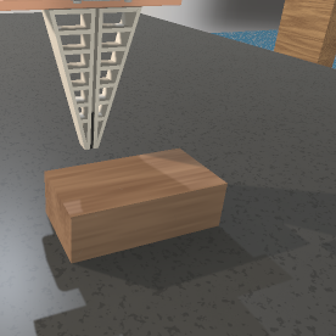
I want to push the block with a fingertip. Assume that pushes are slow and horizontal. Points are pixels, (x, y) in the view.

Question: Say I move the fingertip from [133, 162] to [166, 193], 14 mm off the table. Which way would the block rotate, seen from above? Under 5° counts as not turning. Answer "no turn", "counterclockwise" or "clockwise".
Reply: clockwise
